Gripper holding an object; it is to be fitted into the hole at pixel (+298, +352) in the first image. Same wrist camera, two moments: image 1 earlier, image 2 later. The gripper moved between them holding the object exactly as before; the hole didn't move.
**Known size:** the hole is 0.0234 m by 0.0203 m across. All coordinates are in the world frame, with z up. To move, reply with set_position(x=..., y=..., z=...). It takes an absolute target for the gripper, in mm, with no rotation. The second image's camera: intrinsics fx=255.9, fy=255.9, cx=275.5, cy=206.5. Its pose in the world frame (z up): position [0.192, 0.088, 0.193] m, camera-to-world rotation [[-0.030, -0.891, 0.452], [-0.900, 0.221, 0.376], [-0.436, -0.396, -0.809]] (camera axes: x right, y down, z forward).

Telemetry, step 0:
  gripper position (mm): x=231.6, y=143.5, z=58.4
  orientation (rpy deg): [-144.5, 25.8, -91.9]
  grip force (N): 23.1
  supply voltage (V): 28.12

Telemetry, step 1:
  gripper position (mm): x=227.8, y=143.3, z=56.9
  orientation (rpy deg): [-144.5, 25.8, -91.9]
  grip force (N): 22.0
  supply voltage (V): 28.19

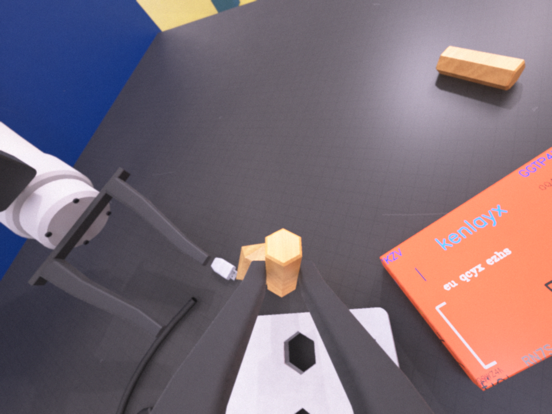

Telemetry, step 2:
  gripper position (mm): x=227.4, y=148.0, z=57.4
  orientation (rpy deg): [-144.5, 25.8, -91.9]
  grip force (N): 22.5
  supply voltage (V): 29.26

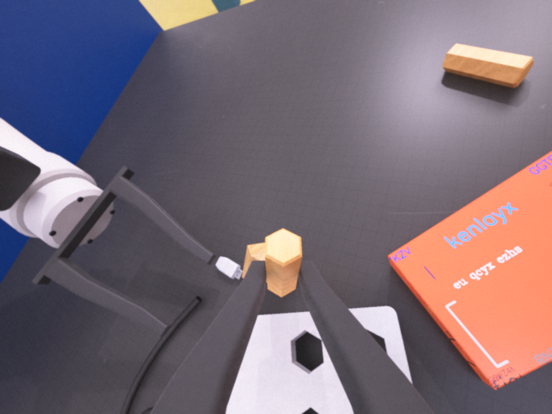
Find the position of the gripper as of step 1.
x=227.8, y=143.3, z=56.9
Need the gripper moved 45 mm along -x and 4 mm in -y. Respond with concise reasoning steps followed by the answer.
Now at x=227.4, y=148.0, z=57.4
Move by x=-45.0, y=-4.0, z=0.0
x: 227.4 - 45.0 = 182.4
y: 148.0 - 4.0 = 144.0
z: 57.4 + 0.0 = 57.4
Answer: set_position(x=182.4, y=144.0, z=57.4)
